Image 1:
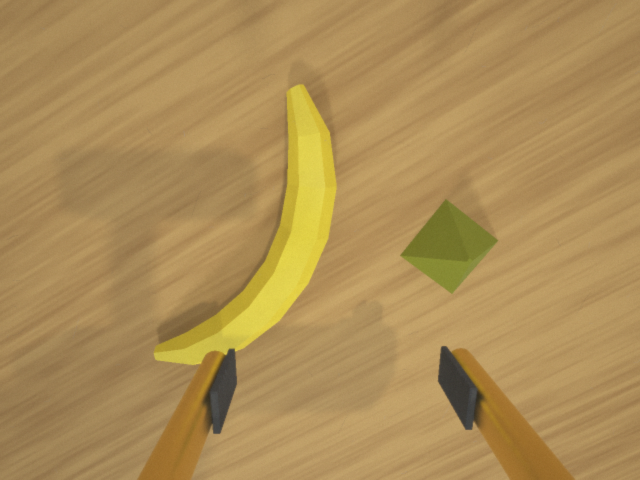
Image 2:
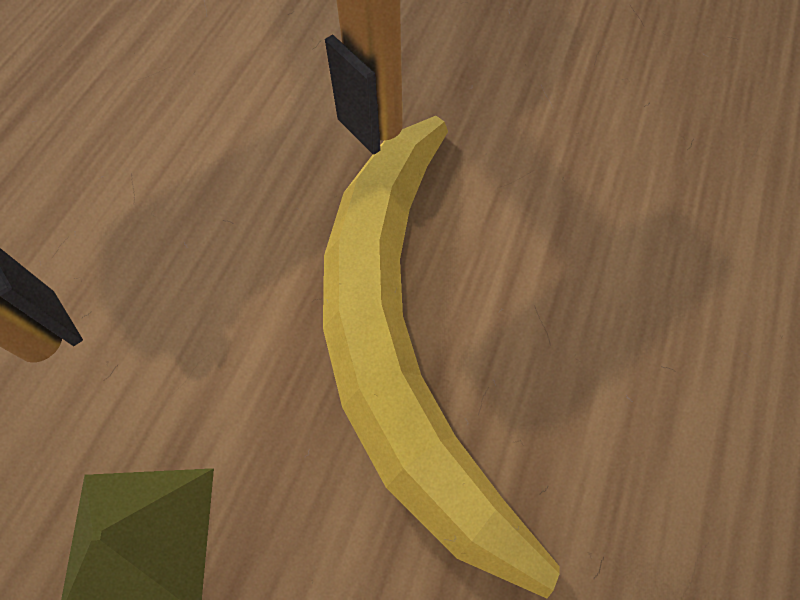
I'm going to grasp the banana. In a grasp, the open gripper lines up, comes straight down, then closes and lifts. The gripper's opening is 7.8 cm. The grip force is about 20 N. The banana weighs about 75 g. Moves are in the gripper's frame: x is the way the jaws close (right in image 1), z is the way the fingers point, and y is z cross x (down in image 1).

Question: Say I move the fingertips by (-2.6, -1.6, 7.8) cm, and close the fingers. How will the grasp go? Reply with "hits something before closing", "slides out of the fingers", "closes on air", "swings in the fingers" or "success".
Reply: success

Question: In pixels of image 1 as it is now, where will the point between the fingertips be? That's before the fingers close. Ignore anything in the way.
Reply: (284, 264)

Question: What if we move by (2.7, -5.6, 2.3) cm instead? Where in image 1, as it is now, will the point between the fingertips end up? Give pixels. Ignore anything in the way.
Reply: (401, 210)

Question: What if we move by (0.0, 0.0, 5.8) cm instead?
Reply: (330, 303)

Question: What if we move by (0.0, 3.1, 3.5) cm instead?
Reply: (332, 378)

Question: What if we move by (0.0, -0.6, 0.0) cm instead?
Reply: (338, 349)
